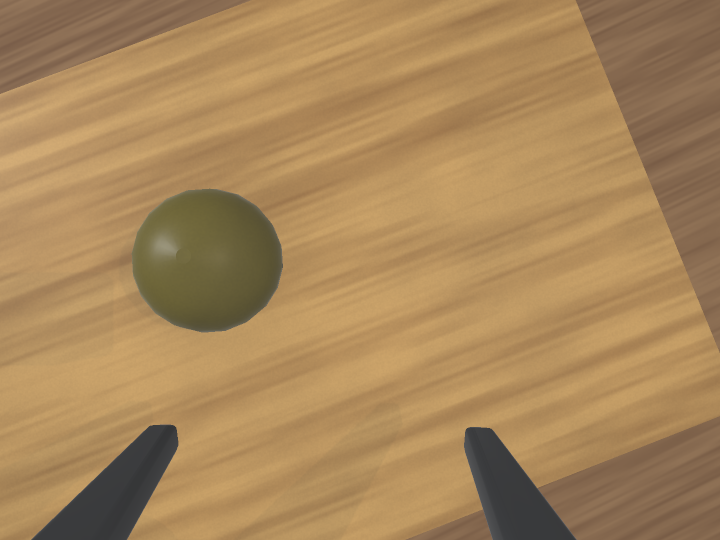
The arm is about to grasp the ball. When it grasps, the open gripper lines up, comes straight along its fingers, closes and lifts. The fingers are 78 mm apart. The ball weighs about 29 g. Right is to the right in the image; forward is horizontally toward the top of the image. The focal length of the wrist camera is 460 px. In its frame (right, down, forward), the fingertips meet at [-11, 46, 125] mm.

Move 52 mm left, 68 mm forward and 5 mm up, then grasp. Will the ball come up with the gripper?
No.

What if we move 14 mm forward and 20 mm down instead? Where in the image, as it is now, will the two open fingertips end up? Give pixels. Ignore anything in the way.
[202, 370] and [449, 372]
